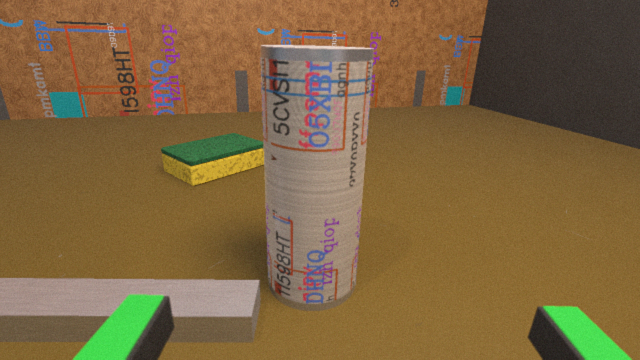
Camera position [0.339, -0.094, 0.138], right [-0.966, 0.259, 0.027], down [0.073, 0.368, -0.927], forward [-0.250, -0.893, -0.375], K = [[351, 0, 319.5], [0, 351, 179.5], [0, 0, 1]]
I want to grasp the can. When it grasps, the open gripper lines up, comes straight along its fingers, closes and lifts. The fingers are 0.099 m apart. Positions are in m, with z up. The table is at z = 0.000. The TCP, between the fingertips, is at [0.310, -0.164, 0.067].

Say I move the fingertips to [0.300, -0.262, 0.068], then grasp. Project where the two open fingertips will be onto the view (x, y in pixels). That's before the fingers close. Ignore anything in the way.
[213, 177] and [400, 183]

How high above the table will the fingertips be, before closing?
0.068 m

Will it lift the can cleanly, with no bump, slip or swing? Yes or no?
Yes
